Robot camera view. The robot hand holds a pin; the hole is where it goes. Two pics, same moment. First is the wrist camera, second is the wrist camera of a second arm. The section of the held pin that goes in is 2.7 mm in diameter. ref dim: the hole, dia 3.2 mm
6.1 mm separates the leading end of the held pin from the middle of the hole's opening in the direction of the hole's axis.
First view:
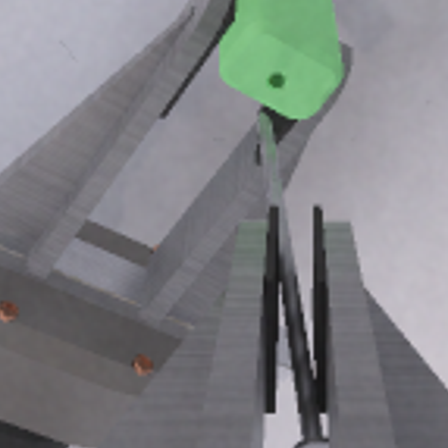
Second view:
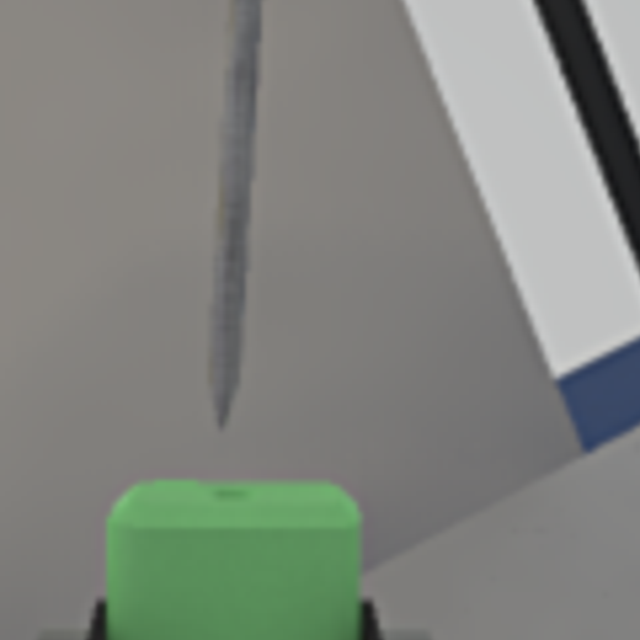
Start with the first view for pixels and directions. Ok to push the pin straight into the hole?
No. Tilt the pin's tail end 3.8 degrees to the left, pivoting on its tip. Move the pin 3.0 mm to the right and 2.5 mm toward the viewer. Then slide it straight in.
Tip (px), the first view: [262, 111]
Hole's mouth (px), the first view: [277, 82]
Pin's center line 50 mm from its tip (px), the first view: [291, 298]
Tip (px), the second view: [221, 429]
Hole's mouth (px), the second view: [234, 495]
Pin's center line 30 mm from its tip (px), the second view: [242, 64]
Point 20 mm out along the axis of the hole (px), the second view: [235, 259]
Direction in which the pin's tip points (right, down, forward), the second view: [-0.06, 1.00, 0.05]
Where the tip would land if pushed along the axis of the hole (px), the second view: [220, 502]
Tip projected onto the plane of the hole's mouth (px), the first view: [261, 94]
